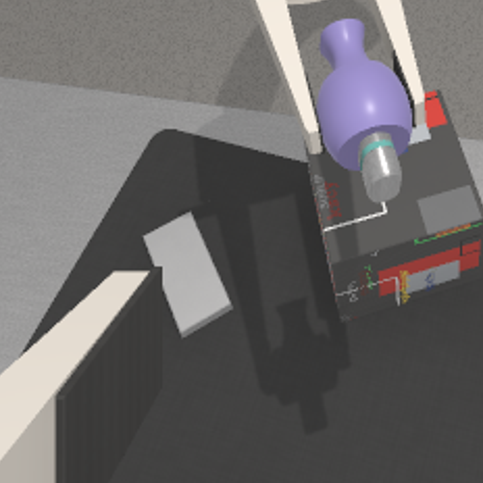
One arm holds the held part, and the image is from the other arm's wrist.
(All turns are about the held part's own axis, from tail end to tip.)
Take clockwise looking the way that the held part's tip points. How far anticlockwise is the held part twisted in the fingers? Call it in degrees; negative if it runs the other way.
7
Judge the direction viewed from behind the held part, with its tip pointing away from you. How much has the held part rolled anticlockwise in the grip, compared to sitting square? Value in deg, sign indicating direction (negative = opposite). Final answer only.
7
